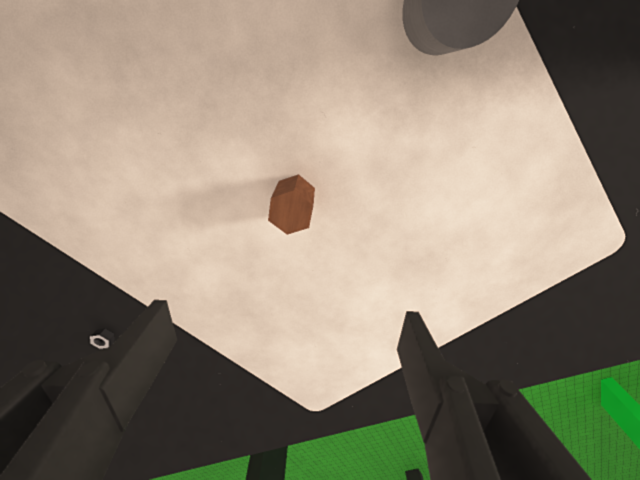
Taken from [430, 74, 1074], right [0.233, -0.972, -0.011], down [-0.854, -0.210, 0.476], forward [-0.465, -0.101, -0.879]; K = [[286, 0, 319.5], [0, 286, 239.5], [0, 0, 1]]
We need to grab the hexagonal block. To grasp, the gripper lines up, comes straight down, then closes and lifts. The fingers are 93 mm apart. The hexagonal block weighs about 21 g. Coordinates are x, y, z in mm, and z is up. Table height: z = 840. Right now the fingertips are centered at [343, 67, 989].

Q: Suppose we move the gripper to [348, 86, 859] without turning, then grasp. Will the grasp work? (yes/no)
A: yes

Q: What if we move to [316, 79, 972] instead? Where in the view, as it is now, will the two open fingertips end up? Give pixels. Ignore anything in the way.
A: [164, 331] and [352, 339]

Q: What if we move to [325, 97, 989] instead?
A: [100, 337] and [320, 347]

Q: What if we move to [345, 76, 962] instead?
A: [179, 274] and [372, 283]
